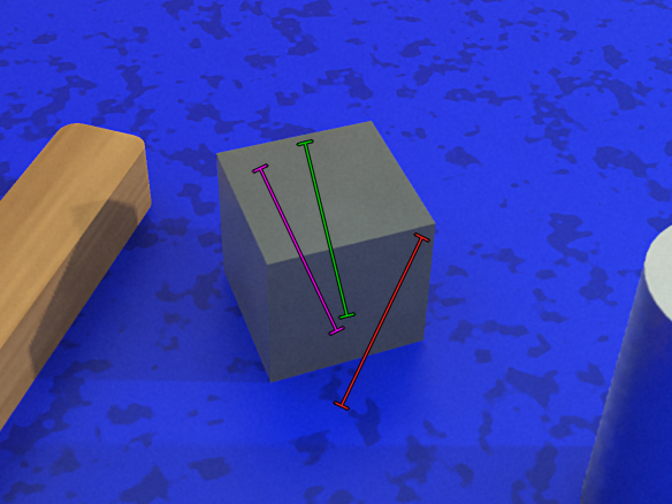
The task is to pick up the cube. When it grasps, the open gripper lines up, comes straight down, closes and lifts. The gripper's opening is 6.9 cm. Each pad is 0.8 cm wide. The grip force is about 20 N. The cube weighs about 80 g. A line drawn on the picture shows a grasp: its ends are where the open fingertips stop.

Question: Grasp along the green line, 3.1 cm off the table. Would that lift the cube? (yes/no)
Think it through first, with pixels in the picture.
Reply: Open fingertips: (305, 142) and (346, 315)
Way in: clear.
The fingers overlap it by 1.4 cm from their tips.
Width at the pads: 4.6 cm
Once gripped, the pads press on it about 10° from head-on.
Weight: about 80 g
Center of mass: (322, 248), 0.1 cm horizontally from the middle of where it's gripped
The pads can hold that.
Answer: yes
